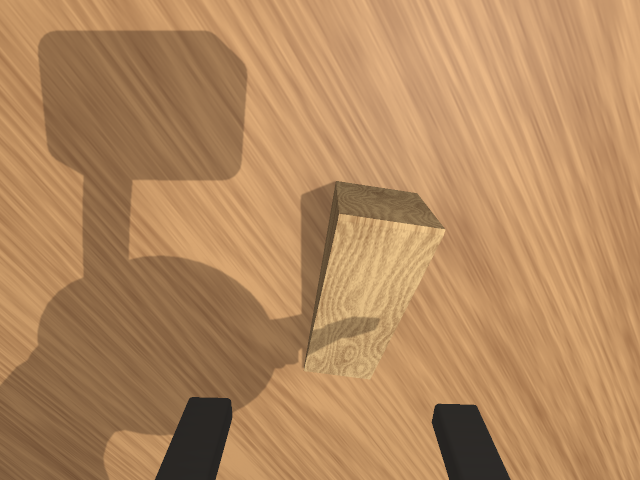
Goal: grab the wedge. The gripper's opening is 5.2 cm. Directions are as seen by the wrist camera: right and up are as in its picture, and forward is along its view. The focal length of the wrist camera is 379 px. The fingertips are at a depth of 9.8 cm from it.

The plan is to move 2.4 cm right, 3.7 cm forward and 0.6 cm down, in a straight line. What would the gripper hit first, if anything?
Nothing

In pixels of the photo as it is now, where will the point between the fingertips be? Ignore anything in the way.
(395, 381)

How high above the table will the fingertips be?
4.2 cm

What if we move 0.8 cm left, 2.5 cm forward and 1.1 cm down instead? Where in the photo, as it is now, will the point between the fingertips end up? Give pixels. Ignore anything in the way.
(305, 409)

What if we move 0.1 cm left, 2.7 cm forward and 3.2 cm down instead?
(326, 471)

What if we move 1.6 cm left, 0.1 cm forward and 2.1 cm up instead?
(269, 328)

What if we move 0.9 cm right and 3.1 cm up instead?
(368, 290)
